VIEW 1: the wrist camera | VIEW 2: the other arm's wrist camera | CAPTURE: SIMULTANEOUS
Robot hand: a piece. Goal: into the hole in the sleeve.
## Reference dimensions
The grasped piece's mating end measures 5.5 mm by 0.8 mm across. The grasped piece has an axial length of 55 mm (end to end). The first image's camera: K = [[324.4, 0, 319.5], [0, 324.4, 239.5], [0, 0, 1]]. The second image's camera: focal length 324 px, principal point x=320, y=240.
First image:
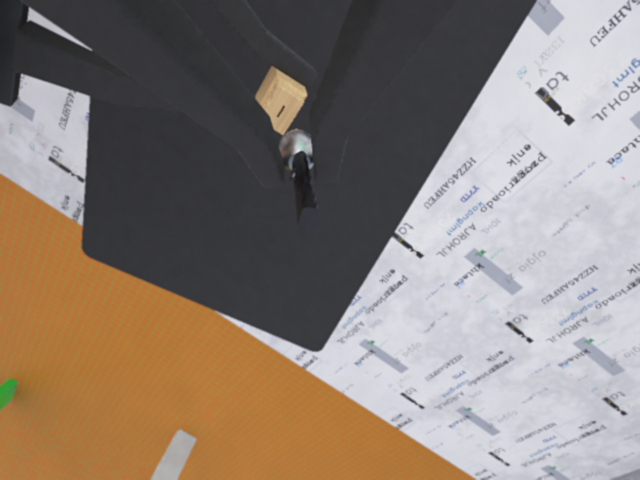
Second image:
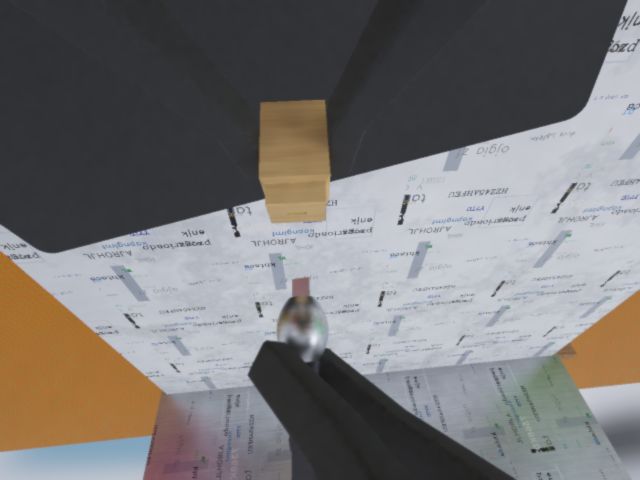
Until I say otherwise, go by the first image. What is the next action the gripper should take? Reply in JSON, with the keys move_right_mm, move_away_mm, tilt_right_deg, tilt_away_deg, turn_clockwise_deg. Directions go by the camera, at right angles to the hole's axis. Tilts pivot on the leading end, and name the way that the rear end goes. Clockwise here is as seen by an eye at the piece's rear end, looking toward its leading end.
{"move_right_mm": -4.6, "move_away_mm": -3.4, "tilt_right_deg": 0, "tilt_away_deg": 0, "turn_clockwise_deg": 19}

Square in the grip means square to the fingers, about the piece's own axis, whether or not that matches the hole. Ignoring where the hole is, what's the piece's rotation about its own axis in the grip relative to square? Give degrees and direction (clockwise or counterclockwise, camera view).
20° clockwise

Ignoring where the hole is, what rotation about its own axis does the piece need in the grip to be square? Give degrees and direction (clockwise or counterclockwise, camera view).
20° counterclockwise

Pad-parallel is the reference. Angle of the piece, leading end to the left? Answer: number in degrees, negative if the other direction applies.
+4
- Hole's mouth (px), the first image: x=281, y=111
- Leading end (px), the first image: x=295, y=135
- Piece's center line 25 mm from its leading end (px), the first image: x=299, y=165
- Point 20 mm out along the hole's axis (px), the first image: x=282, y=130
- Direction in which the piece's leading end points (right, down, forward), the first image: [-0.12, -0.65, 0.75]
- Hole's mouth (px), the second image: x=297, y=214
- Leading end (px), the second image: x=301, y=278
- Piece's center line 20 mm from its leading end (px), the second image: x=303, y=349
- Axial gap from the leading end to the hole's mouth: 18.2 mm
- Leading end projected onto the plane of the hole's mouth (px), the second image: x=299, y=221
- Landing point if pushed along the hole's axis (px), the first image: x=292, y=118
